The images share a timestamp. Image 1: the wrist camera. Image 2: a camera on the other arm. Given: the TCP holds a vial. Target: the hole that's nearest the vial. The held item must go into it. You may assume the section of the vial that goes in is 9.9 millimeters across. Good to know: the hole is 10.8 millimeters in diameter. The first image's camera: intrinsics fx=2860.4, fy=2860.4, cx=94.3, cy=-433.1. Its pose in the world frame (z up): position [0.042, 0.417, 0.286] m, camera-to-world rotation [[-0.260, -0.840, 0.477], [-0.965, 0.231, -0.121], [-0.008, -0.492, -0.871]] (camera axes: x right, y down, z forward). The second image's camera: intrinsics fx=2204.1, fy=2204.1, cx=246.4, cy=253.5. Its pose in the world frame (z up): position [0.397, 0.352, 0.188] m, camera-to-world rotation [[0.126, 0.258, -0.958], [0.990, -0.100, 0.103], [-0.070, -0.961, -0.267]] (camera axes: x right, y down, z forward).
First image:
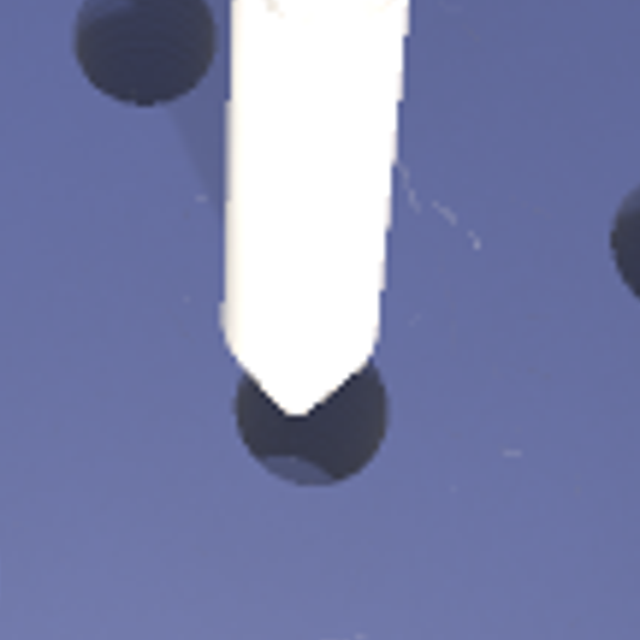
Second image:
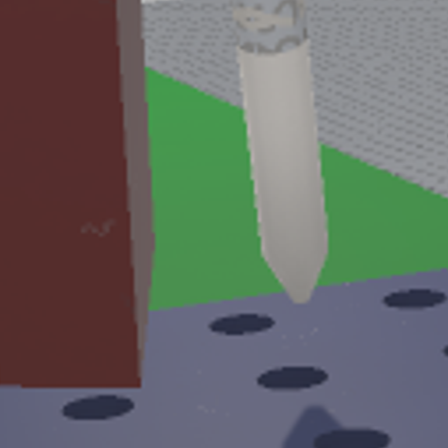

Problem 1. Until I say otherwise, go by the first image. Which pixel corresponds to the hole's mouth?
[311, 407]

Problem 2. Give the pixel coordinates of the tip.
[295, 397]

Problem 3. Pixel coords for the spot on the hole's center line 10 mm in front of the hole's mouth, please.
[320, 372]

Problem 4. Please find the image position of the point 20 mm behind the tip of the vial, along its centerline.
[306, 219]

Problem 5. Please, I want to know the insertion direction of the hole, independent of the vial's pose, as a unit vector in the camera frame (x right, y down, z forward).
[0.01, 0.49, 0.87]

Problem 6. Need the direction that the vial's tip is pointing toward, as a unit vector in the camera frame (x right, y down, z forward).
[0.01, 0.75, 0.67]

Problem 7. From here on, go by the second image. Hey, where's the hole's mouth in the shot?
[292, 378]

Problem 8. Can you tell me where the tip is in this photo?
[300, 299]

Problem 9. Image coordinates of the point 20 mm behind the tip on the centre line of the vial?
[288, 187]

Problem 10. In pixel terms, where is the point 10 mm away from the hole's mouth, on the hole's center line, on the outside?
[287, 315]

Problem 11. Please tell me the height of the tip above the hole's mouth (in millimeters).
11.8

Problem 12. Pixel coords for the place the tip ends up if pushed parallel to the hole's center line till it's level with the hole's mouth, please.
[305, 373]

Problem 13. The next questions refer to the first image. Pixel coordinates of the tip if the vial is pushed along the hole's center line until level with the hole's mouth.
[286, 438]

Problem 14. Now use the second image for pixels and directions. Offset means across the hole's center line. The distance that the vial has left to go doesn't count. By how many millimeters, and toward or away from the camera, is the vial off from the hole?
1.8 mm away from the camera.

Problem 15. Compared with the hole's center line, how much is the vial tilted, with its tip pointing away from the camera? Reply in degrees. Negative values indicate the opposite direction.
19

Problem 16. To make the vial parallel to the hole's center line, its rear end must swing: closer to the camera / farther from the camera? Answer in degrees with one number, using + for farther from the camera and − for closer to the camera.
19

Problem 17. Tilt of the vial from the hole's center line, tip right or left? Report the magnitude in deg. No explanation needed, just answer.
2 deg right

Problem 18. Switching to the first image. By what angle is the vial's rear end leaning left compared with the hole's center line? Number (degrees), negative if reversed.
0
